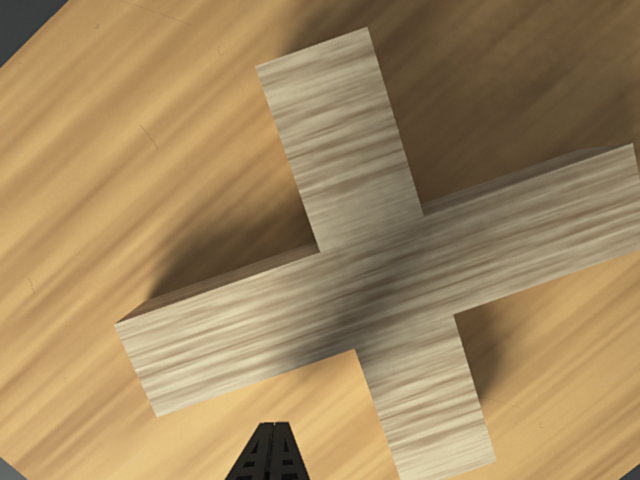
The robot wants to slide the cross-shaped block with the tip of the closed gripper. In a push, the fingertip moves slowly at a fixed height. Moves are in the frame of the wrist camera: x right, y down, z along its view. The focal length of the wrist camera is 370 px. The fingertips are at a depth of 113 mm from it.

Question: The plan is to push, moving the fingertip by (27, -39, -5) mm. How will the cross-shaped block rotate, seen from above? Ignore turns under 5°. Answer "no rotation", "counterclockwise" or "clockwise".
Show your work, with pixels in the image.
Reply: The push goes from (274, 435) to (364, 311).
In the image, it goes mostly up.
The center of mass is at (380, 275). Projected to the push's height, it's at (384, 279).
The push's line passes through the center of mass.
Pushing up, through the center of mass, slides it with almost no turn.
Answer: no rotation
